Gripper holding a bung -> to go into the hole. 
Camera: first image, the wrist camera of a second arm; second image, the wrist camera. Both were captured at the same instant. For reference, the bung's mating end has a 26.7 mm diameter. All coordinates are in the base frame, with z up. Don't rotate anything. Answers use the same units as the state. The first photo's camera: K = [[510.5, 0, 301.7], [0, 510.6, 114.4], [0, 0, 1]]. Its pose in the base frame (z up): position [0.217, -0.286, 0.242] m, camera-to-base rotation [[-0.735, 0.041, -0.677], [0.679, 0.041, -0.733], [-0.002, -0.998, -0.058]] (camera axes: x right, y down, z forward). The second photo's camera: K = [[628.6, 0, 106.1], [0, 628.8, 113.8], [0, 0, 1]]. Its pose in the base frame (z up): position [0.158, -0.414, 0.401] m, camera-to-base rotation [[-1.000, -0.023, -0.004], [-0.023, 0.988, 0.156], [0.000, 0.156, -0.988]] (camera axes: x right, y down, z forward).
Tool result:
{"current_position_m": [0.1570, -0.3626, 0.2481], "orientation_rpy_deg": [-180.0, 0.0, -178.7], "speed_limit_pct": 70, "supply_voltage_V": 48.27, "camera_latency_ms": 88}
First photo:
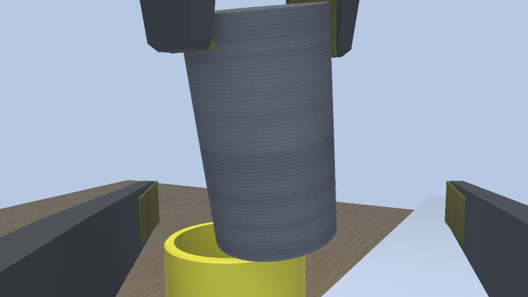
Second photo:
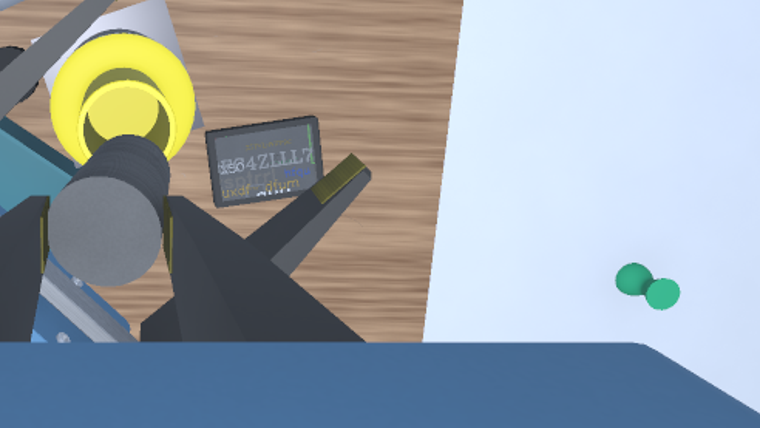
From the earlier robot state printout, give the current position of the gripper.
[0.1570, -0.3626, 0.2481]
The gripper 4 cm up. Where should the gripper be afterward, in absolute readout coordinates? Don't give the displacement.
[0.1570, -0.3626, 0.2881]
